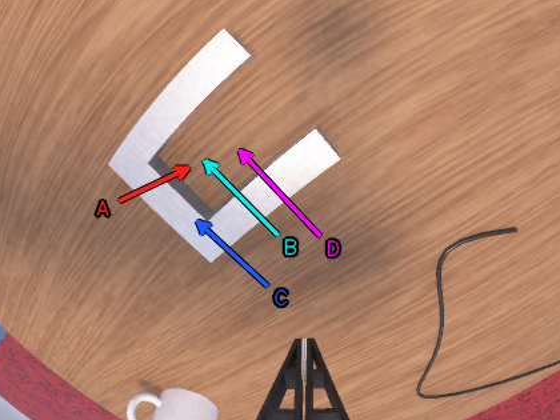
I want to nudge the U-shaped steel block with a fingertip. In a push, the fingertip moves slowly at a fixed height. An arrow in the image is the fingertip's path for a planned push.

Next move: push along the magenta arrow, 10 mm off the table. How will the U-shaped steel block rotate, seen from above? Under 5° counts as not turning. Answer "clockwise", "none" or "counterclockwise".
counterclockwise
